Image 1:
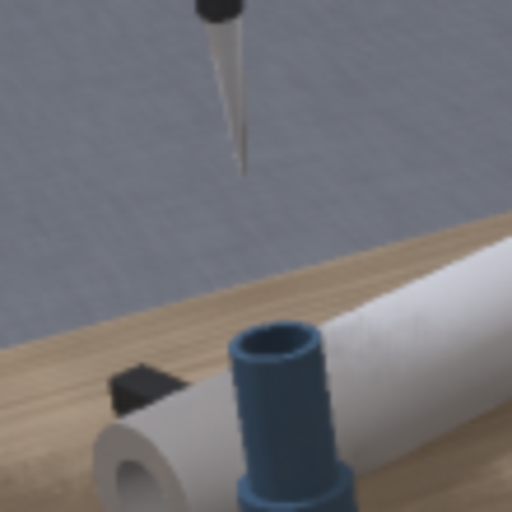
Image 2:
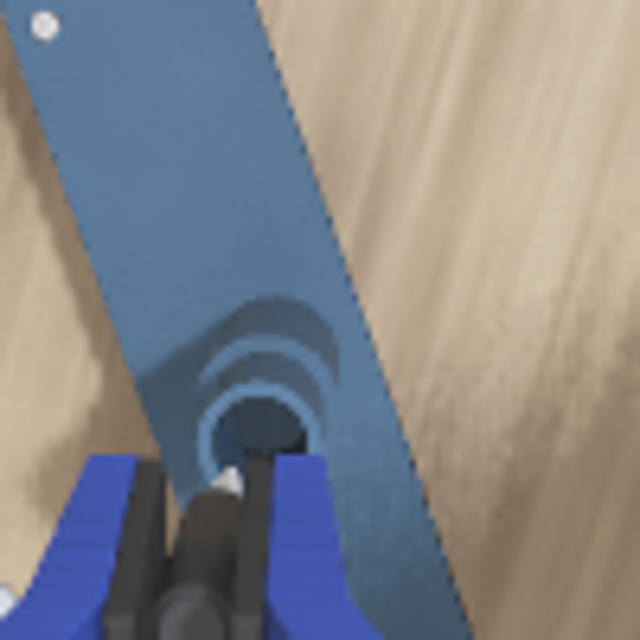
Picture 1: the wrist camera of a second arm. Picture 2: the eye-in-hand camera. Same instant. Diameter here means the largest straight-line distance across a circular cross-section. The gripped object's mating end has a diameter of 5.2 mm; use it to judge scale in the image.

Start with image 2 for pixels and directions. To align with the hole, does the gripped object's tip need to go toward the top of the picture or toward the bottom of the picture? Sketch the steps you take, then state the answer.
Leading end at (231, 470), hole at (259, 443)
Gap along the axis ≈ 27.4 mm
Pushed straight in, it lands at (243, 421)
Its miss has a component of 22.0 px toward the top of the picture
Scale that way ≈ 8.69 px/mm
Offset = 22.0 / 8.69 = 2.5 mm
Answer: down
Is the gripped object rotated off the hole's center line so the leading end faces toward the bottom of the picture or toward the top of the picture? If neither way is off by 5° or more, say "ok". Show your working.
Leading end at (231, 470)
50 mm back along its center line: (199, 600)
If it were straight, that would be at (199, 600)
The difference has a component of 0.0 px toward the bottom of the picture
At about 12.44 px/mm, that's 0.0 / 12.44 = 0.0 mm
Its tail end leans asin(0.0 / 50) = 0° that way
Answer: ok
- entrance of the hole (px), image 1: (275, 340)
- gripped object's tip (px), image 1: (244, 174)
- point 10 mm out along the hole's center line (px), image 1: (266, 279)
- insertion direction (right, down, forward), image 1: [0.10, 0.87, 0.48]
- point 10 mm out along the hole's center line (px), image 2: (255, 461)
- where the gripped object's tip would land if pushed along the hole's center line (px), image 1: (269, 349)
